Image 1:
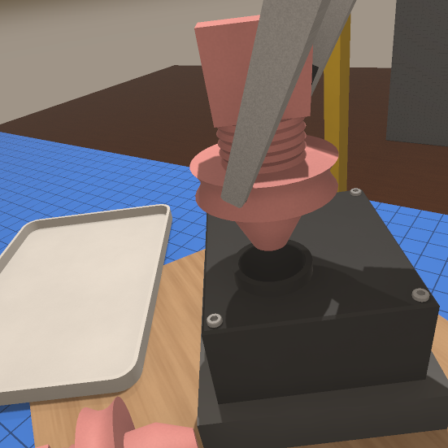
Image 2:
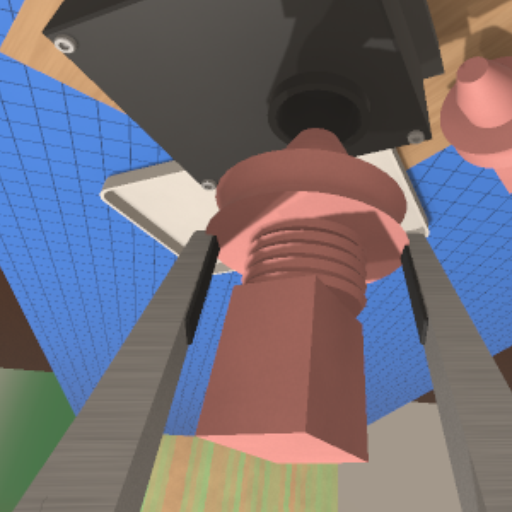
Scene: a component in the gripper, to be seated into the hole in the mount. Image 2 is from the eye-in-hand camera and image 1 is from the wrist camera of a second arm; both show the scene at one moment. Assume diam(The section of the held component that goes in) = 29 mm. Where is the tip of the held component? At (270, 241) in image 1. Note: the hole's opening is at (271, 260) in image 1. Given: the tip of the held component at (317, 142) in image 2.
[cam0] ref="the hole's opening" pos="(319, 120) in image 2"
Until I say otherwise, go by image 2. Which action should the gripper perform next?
It's lined up and straight, so slide it straight in.
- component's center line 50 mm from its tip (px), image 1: (260, 129)
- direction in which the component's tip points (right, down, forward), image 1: [0.10, 0.84, 0.53]
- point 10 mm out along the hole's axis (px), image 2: (317, 142)
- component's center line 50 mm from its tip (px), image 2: (304, 284)
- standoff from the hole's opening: 10 mm
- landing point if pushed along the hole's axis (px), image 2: (318, 120)
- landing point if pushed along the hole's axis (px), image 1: (271, 260)
